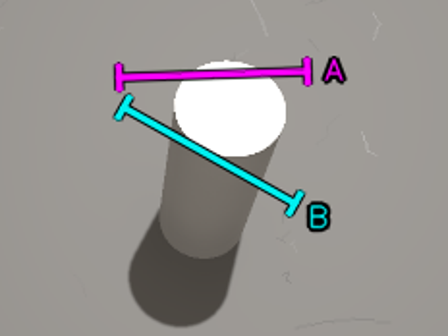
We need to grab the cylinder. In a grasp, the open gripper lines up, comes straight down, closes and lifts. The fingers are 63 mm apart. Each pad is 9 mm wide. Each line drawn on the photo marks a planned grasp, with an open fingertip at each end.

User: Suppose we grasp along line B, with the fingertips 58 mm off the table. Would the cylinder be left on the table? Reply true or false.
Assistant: false
